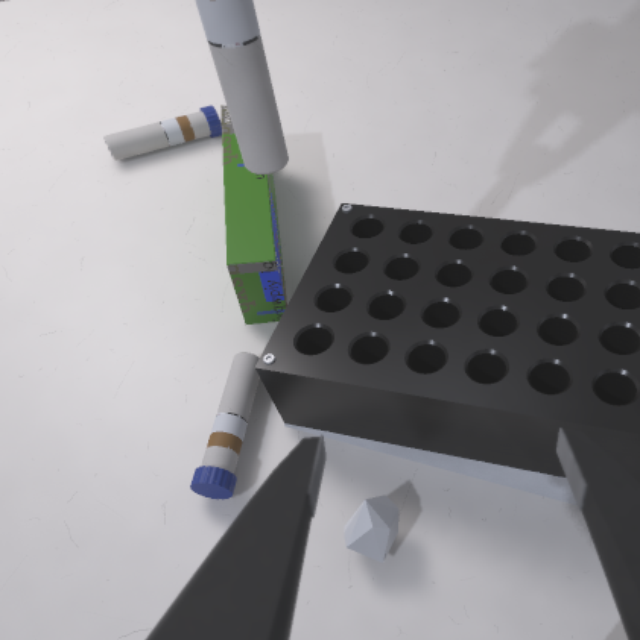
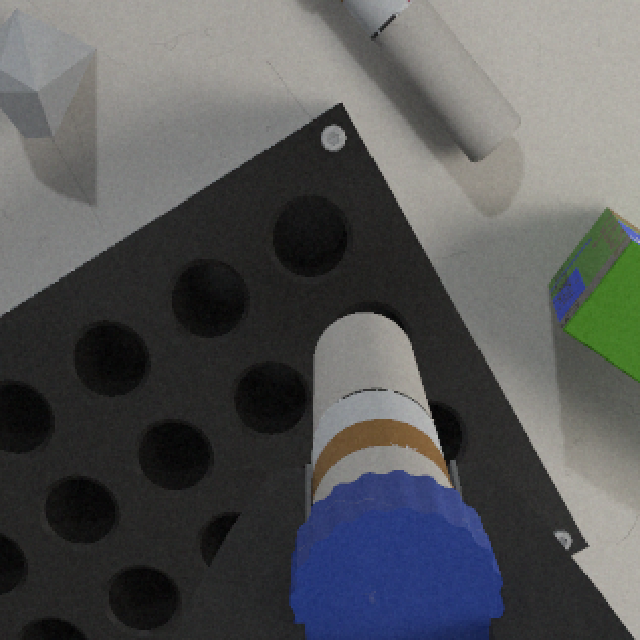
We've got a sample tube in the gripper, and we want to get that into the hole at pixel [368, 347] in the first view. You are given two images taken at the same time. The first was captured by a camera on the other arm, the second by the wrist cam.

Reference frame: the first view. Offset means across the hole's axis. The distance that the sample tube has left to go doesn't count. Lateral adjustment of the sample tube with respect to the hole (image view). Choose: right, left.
Right
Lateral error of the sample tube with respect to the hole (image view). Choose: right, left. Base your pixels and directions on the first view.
Left
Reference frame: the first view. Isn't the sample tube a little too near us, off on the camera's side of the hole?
No
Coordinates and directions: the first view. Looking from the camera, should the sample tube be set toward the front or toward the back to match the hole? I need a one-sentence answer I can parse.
It should be set toward the front.
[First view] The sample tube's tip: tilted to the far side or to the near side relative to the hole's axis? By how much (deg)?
2° to the near side
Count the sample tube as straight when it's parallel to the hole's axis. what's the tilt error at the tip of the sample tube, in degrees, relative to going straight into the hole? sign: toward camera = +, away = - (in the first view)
+2°
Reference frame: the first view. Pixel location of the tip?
[267, 163]
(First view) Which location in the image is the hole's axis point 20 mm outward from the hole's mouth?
[361, 317]
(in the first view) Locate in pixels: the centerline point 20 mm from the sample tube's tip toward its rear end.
[252, 105]
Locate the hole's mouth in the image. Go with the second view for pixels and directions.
[207, 302]
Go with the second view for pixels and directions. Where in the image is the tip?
[363, 359]
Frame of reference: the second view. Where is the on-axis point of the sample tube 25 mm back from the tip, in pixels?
[370, 410]
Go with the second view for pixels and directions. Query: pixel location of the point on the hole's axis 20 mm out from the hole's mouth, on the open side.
[198, 317]
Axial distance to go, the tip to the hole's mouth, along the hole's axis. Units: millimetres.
79.8 mm
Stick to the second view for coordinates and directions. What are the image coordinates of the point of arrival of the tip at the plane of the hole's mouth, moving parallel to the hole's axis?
[349, 285]
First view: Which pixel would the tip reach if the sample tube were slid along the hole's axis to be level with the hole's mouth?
[318, 317]
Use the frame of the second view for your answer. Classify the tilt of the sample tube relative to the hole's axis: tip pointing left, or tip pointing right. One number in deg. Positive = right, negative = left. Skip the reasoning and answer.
0
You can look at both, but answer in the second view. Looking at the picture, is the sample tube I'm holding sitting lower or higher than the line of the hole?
higher
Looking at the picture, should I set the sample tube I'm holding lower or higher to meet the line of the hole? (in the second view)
lower
